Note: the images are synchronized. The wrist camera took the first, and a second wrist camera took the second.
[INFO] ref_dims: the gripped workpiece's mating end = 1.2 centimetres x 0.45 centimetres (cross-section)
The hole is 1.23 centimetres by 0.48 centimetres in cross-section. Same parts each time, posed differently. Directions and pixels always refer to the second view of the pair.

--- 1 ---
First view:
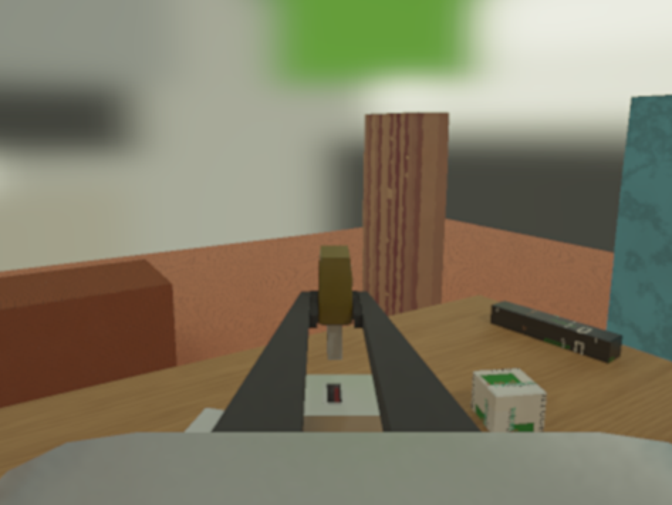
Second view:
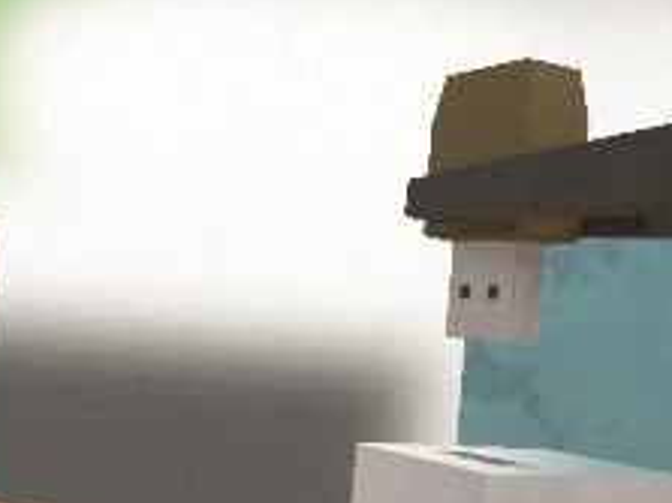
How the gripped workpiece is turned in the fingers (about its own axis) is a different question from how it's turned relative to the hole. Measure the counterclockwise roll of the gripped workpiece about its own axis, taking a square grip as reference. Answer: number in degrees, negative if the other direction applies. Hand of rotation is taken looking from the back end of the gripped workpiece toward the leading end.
0
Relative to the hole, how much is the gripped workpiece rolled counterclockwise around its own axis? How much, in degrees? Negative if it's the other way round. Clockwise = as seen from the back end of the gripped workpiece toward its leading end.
0

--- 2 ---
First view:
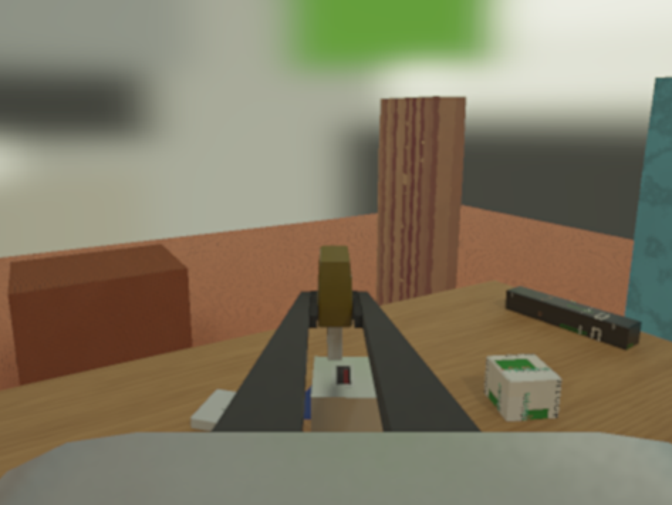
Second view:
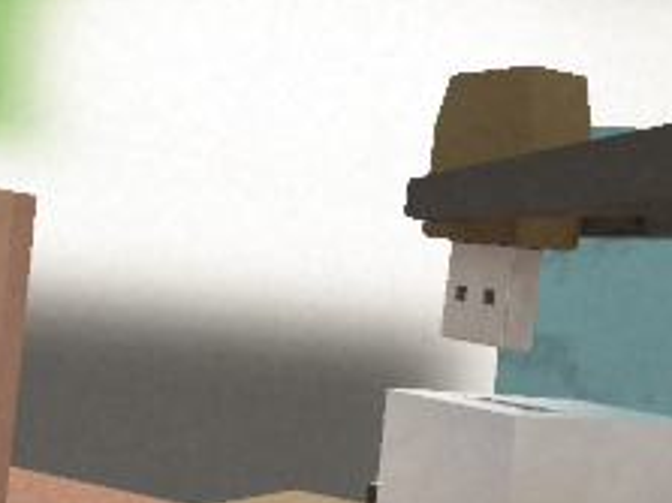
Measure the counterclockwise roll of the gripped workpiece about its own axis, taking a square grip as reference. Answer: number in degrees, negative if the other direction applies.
0
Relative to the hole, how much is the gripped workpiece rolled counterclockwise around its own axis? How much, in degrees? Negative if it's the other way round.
+2
